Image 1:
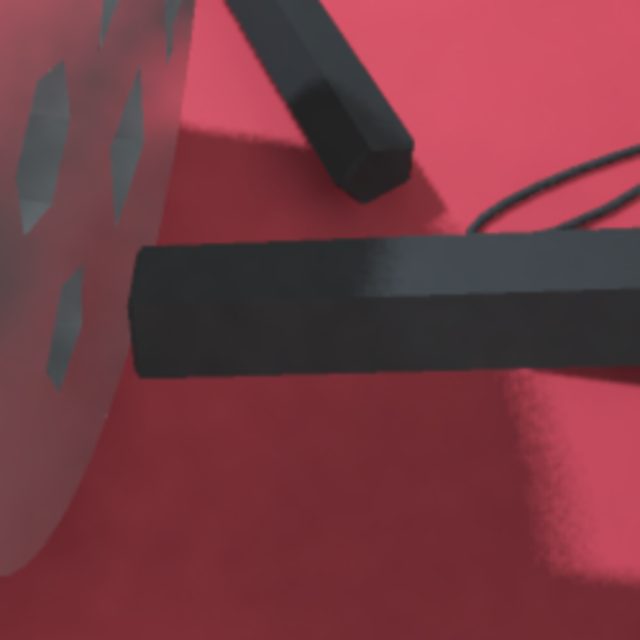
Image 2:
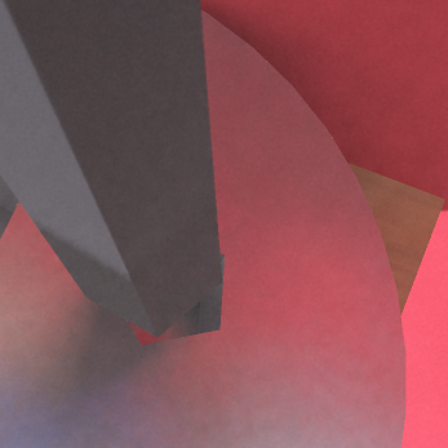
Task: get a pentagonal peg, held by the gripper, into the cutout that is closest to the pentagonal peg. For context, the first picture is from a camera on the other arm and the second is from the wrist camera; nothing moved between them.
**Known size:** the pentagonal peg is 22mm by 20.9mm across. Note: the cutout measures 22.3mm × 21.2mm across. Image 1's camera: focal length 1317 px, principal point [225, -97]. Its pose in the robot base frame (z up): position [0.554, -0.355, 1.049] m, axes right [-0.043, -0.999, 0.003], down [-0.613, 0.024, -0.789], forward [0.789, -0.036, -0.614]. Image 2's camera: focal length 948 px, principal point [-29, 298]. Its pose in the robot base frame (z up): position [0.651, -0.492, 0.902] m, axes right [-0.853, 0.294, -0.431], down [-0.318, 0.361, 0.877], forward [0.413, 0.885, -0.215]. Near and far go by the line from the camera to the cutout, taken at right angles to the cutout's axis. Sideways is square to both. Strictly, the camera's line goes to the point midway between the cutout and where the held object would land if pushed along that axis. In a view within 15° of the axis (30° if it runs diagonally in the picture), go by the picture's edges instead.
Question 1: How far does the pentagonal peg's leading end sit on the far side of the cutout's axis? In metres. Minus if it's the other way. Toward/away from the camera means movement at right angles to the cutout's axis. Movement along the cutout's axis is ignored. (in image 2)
-0.0023
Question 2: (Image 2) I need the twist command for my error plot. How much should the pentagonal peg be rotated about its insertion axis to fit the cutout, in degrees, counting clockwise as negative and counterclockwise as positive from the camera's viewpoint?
-28°
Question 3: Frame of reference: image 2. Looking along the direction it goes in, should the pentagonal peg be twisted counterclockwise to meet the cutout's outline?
No.
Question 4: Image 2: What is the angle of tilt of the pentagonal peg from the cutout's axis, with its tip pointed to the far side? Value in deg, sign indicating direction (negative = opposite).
+7
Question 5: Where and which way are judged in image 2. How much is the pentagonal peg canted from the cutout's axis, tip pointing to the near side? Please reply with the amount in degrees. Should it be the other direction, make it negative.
-7
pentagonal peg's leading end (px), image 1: [138, 314]
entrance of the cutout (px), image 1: [66, 327]
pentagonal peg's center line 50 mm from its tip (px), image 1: [429, 304]
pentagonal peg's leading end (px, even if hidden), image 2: [151, 270]
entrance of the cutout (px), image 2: [168, 286]
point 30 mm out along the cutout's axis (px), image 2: [191, 227]
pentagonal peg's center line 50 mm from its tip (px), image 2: [113, 163]
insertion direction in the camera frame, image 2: [0.08, 0.28, 0.96]
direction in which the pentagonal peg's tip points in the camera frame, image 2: [0.27, 0.22, 0.94]
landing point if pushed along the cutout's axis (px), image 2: [144, 291]
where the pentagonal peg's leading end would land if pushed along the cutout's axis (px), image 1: [71, 302]
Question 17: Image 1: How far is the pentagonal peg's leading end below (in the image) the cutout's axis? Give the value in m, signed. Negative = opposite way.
-0.0042
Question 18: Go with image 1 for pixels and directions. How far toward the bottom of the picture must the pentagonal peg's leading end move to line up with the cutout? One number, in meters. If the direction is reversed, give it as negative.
+0.0042
